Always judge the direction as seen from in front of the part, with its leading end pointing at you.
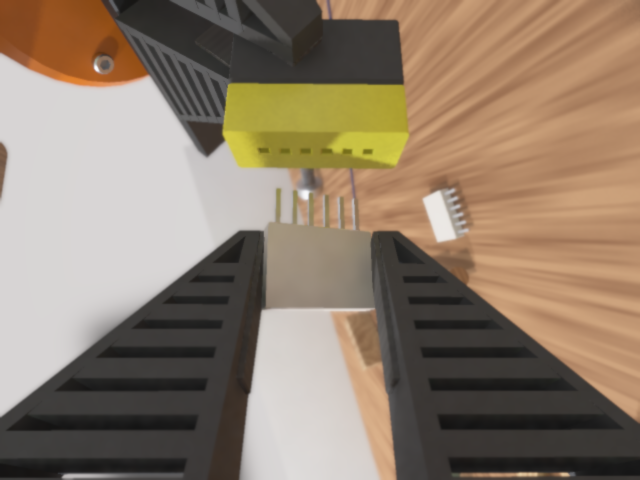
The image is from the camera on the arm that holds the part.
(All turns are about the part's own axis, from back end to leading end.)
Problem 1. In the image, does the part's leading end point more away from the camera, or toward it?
Away

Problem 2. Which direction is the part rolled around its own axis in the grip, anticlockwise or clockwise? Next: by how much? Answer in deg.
20° anticlockwise

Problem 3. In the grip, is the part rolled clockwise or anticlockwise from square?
Anticlockwise
